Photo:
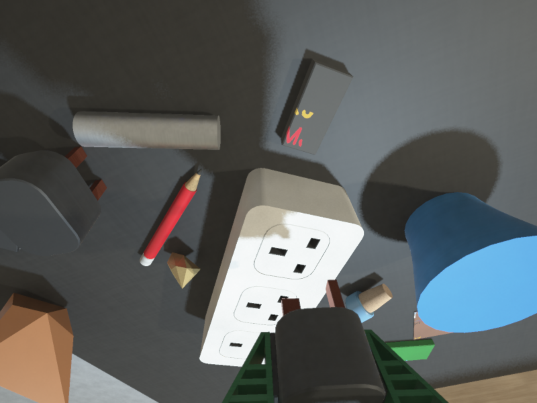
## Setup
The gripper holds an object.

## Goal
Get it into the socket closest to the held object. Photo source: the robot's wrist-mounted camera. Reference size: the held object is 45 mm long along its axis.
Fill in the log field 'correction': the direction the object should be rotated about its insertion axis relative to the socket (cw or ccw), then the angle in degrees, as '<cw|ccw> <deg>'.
cw 15.2

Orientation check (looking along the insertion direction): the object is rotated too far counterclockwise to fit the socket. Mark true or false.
True

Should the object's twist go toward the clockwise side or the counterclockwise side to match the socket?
clockwise

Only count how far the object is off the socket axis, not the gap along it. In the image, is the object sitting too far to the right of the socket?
Yes

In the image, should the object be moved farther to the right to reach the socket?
No

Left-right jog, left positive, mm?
4.4 mm

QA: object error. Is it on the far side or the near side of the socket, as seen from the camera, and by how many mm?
Near side, 8.7 mm

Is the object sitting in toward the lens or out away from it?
in

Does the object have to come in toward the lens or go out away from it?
out
